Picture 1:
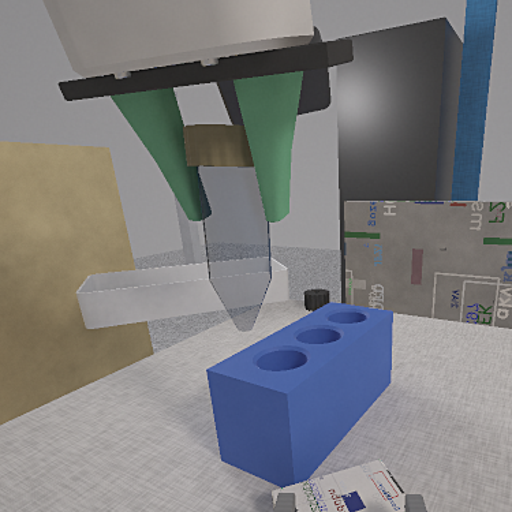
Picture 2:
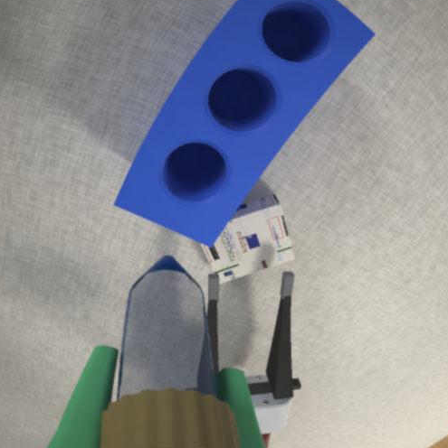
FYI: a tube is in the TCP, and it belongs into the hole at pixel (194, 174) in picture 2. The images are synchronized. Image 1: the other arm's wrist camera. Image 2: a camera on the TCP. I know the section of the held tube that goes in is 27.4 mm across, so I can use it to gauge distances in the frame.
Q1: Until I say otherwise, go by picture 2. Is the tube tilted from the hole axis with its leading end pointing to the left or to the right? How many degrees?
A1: 3° left

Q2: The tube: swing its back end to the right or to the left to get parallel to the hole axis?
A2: left

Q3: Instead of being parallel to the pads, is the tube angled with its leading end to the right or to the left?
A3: left

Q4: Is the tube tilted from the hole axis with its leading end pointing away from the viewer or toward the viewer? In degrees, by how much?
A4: 1° toward

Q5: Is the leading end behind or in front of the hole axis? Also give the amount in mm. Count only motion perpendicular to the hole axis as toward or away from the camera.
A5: 29 mm behind

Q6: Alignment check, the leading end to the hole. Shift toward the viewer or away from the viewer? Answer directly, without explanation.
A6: toward

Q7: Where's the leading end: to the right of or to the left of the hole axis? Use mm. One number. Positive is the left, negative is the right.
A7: +7
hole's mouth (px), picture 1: (281, 357)
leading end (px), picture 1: (245, 328)
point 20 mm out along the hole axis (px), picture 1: (279, 324)
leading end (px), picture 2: (167, 261)
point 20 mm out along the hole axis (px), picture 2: (193, 189)
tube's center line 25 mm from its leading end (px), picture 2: (166, 302)
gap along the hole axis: 29 mm
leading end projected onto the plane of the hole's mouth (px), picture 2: (172, 229)
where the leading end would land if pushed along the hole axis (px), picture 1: (251, 382)

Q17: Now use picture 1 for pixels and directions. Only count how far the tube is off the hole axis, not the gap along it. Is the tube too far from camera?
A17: No

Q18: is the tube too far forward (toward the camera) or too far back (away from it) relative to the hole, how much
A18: too far forward, 25 mm
